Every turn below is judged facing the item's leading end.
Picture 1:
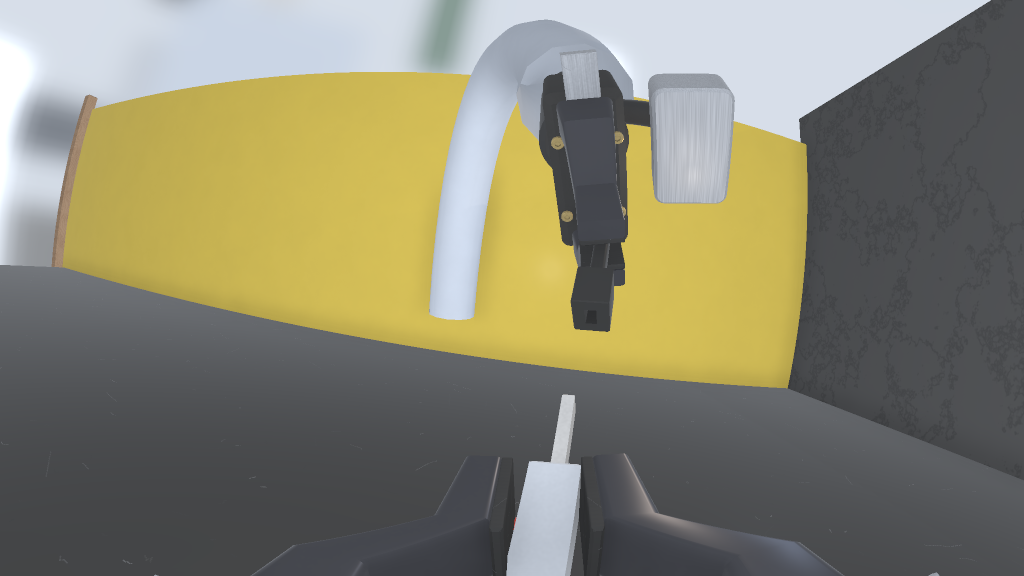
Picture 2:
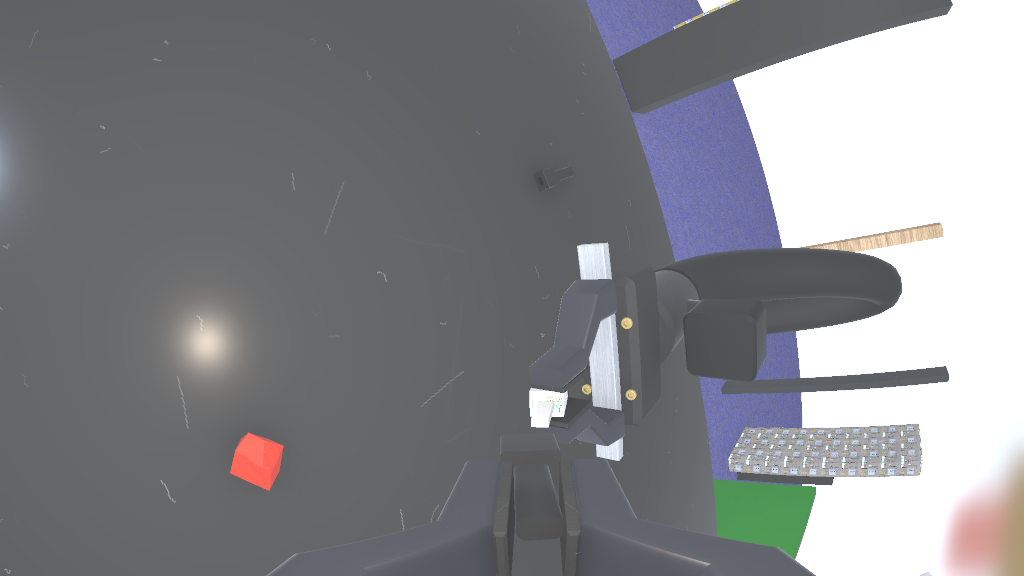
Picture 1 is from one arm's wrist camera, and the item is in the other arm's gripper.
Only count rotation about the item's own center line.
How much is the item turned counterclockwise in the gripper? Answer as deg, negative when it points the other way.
0
